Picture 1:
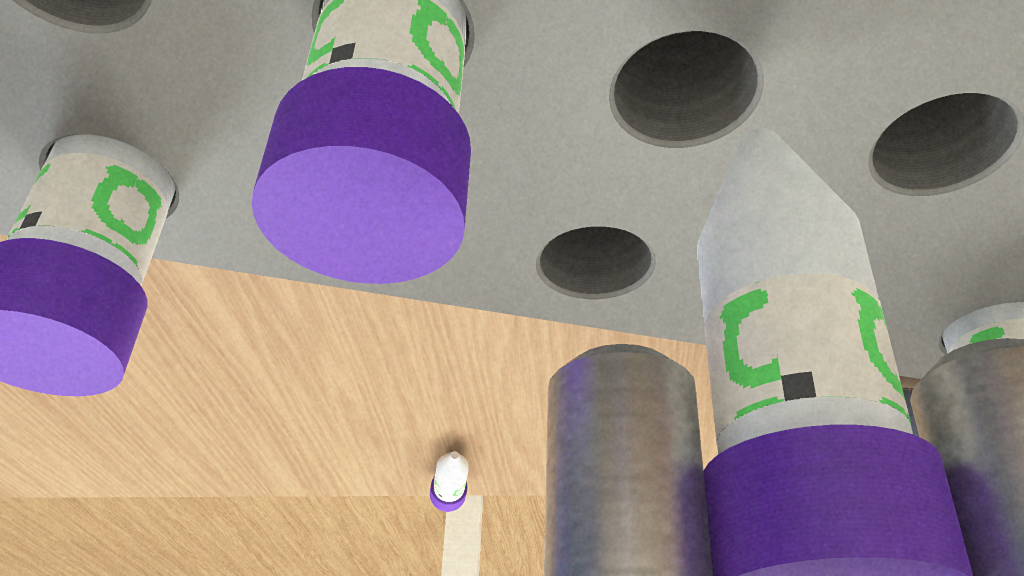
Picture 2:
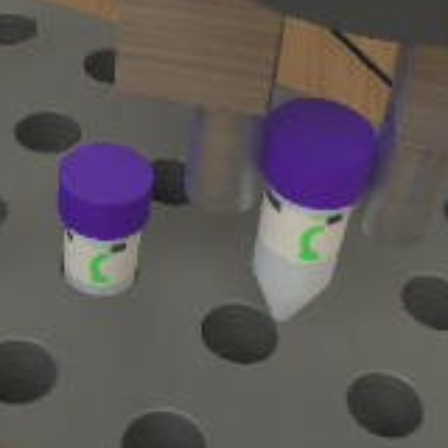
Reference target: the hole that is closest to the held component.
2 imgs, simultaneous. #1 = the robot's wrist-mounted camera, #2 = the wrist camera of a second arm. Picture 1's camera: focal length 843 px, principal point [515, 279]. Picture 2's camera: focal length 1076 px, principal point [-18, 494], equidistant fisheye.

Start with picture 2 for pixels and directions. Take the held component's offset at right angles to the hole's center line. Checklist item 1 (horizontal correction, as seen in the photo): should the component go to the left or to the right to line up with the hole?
Left
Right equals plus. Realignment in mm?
-6.6 mm
